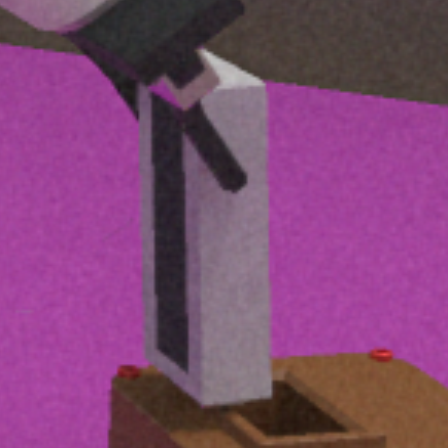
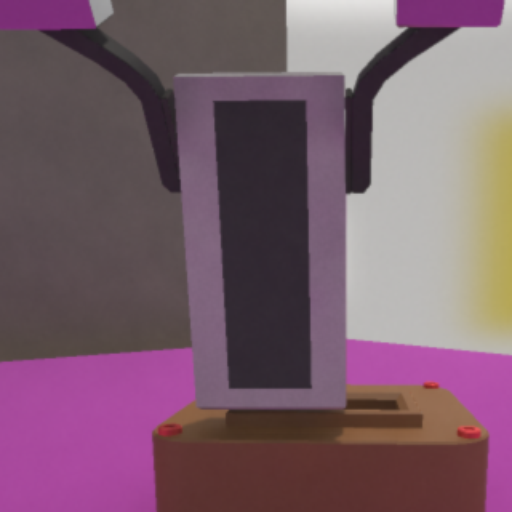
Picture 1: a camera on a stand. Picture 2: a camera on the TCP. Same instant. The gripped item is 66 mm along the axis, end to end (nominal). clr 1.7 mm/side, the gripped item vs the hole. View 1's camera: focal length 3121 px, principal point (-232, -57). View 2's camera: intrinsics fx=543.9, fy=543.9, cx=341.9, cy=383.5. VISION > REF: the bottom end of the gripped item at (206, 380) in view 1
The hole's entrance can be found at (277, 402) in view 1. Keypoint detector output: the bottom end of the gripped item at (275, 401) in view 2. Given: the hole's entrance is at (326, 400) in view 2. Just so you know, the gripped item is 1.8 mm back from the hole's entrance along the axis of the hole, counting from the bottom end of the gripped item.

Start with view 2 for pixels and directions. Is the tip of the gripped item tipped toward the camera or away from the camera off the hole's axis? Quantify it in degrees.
away, 4°
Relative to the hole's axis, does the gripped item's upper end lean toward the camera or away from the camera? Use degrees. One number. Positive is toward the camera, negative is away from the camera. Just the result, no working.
4
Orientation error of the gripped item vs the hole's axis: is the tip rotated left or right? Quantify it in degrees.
right, 1°
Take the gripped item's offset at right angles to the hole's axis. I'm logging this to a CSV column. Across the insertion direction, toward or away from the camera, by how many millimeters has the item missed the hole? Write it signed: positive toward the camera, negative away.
9.8
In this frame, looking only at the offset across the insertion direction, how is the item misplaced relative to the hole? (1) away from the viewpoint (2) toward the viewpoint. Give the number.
2
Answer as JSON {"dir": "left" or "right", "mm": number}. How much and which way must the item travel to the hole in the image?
{"dir": "right", "mm": 12.1}
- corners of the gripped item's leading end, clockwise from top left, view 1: (149, 362), (207, 354), (265, 399), (205, 407)
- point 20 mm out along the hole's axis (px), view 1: (282, 307)
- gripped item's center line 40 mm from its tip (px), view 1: (202, 192)
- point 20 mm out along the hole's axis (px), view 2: (326, 319)
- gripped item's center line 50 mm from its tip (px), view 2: (267, 169)
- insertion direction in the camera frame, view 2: [0.00, 0.99, 0.17]
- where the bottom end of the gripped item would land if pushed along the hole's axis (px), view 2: (275, 409)
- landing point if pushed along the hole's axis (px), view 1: (206, 388)
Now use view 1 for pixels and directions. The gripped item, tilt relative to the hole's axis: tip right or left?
right
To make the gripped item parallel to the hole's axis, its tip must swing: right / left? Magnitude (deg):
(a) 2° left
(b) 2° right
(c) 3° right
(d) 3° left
d
